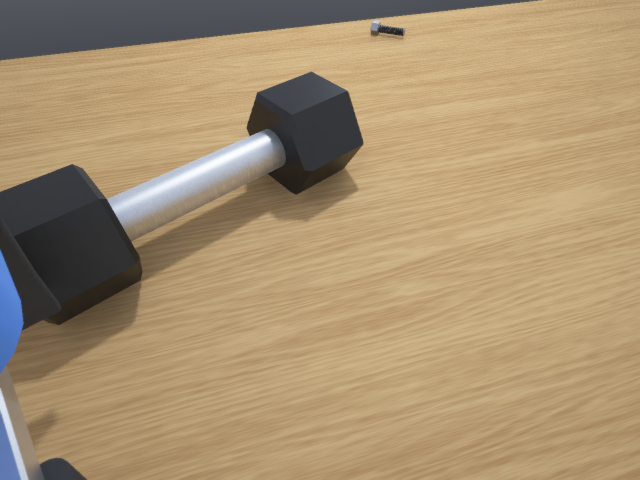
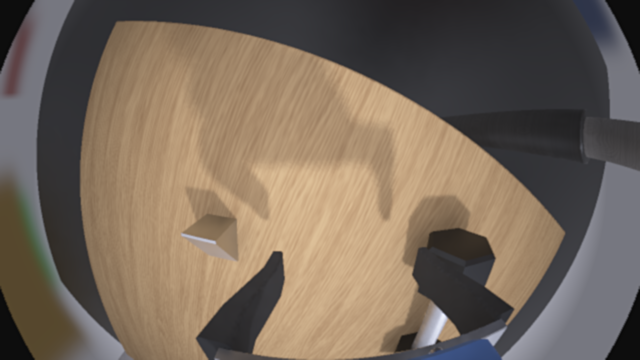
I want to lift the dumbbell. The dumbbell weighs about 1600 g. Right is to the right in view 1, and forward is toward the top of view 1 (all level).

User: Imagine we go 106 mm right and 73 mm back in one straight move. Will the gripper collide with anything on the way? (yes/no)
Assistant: no
